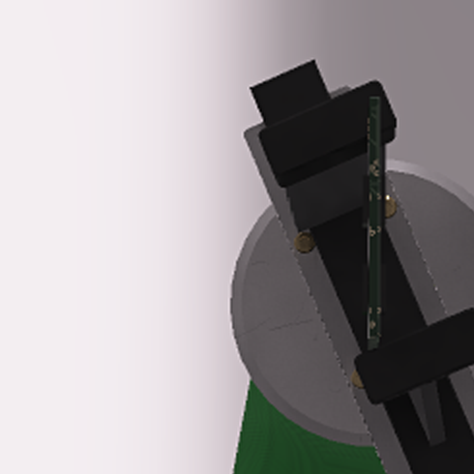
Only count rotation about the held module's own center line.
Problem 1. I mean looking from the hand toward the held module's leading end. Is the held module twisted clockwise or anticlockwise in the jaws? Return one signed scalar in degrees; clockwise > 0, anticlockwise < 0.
-23

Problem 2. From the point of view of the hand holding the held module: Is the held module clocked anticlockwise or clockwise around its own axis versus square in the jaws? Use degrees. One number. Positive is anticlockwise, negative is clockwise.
23

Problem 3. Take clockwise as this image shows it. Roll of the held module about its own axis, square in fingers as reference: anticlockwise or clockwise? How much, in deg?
Clockwise, 23 deg

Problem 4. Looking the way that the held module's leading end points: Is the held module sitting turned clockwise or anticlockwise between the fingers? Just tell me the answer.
Anticlockwise
